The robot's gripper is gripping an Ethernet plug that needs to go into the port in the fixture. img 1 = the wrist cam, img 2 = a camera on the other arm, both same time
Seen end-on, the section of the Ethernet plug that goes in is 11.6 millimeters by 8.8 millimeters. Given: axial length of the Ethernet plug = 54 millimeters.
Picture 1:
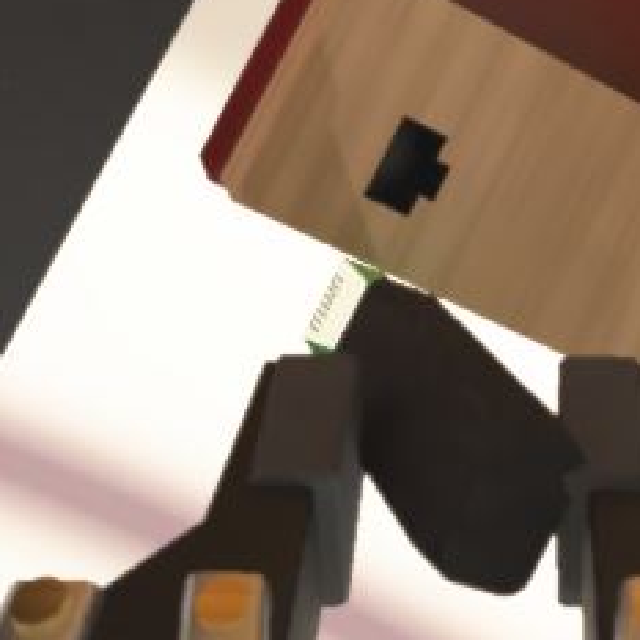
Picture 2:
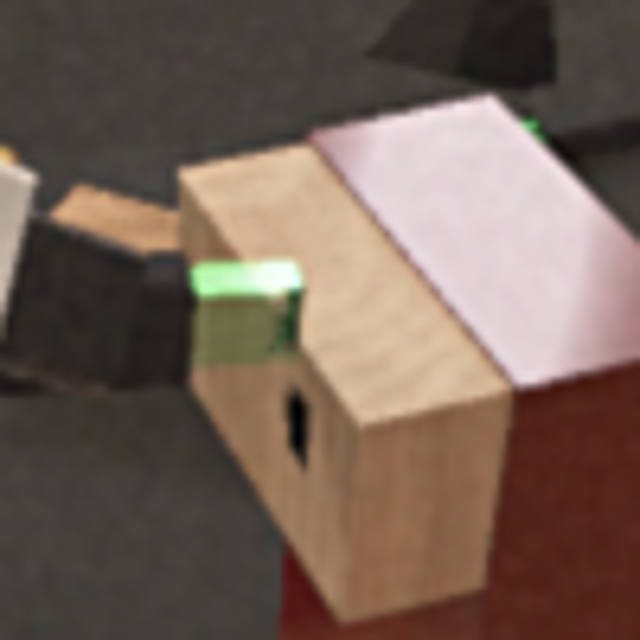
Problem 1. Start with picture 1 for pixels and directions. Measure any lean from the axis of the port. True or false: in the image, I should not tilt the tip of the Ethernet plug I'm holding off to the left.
True
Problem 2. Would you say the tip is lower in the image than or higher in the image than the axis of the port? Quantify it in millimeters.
lower, 17.6 mm
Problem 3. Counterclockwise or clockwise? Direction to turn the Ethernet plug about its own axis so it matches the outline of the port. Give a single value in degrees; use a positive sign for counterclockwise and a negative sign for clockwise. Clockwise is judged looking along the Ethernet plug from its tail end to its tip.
-1.2
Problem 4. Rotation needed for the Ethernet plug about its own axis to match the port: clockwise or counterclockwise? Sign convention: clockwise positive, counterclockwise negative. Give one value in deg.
1.2
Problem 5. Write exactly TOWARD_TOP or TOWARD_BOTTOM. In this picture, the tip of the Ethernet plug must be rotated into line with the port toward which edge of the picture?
TOWARD_BOTTOM
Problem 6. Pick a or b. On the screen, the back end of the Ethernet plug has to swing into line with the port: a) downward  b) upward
b
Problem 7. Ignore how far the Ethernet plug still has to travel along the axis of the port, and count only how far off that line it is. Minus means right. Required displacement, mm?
-8.7 mm
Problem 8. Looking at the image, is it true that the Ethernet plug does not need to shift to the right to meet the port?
No
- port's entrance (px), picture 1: (406, 166)
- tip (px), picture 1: (343, 304)
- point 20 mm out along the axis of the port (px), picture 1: (441, 187)
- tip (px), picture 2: (296, 312)
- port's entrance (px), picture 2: (299, 427)
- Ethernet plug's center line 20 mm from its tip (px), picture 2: (150, 320)
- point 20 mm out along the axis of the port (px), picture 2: (167, 458)
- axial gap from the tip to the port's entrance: 1.2 mm
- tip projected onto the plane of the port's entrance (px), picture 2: (305, 310)
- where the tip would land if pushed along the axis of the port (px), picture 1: (341, 302)
